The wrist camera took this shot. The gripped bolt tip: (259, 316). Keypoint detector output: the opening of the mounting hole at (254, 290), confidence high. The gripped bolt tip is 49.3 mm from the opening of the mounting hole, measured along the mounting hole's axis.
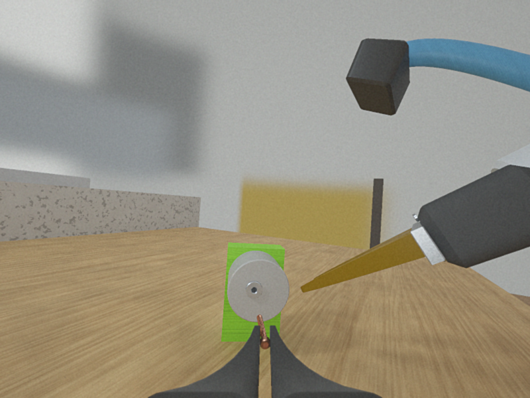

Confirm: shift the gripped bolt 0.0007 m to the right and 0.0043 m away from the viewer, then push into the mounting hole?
Not yet. Swing the gripped bolt's back end 4 deg toward the viewer, pivoting on its tip. Then make that move, and push it straight in.

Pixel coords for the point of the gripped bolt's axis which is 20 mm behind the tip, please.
(264, 341)

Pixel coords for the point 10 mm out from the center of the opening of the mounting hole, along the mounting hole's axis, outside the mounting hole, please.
(255, 295)

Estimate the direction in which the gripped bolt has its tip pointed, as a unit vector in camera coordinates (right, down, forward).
[-0.14, -0.06, 0.99]

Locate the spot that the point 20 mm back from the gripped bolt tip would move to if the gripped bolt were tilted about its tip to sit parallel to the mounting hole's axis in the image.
(264, 338)

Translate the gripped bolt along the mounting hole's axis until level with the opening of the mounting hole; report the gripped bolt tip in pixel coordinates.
(251, 285)
